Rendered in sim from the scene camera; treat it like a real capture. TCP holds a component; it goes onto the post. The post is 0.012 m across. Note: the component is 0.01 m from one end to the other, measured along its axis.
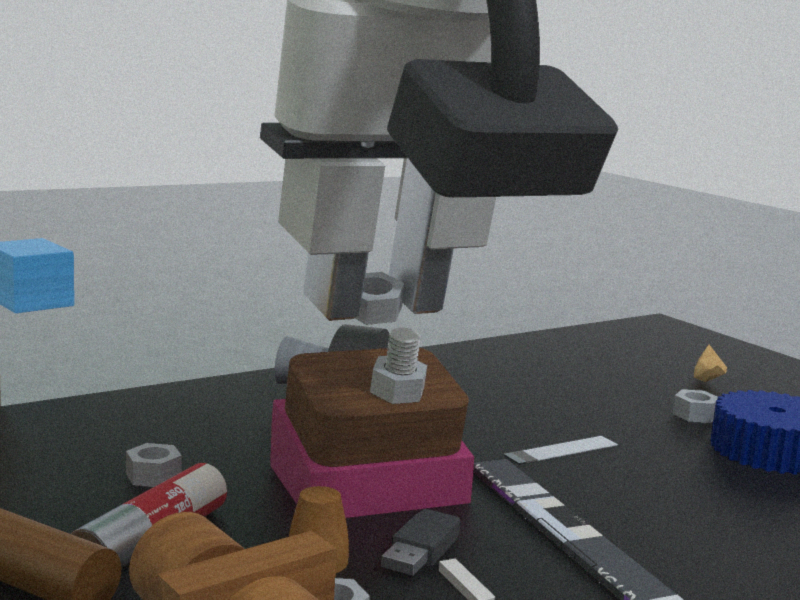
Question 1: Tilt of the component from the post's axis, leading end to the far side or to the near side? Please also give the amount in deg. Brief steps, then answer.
If it were straight, the component would be seen about 65° from end-on
It's seen about 59° from end-on
Its back end leans 65 - 59 = 6° to the near side, so its leading end points to the far side
Answer: far side, 6°

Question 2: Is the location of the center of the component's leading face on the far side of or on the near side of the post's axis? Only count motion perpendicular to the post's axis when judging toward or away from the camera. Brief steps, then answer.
Leading end at [373, 310], post at [405, 334]
Gap along the axis ≈ 11.0 mm
Pushed straight on, it lands at [369, 336]
Its miss has a component of 7.6 px to the near side
Scale that way ≈ 1.18 px/mm
Offset = 7.6 / 1.18 = 6.4 mm
Answer: near side

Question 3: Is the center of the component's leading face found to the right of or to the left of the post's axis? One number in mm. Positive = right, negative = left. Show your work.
Leading end at [373, 310], post at [405, 334]
Gap along the axis ≈ 11.0 mm
Pushed straight on, it lands at [369, 336]
Its miss has a component of 34.7 px left
Scale that way ≈ 2.69 px/mm
Offset = 34.7 / 2.69 = 12.9 mm
Answer: -12.9

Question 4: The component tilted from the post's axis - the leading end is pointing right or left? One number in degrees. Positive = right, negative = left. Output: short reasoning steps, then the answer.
Leading end at [373, 310]
10 mm back along its center line: [374, 286]
If it were straight, that would be at [376, 285]
The difference has a component of 1.3 px left
At about 2.77 px/mm, that's 1.3 / 2.77 = 0.5 mm
Its back end leans asin(0.5 / 10) = 3° that way, so its leading end points right
Answer: +3

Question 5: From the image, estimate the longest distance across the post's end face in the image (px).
31 px

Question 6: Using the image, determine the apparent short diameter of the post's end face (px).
13 px

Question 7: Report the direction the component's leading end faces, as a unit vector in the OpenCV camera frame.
[-0.07, 0.86, 0.51]
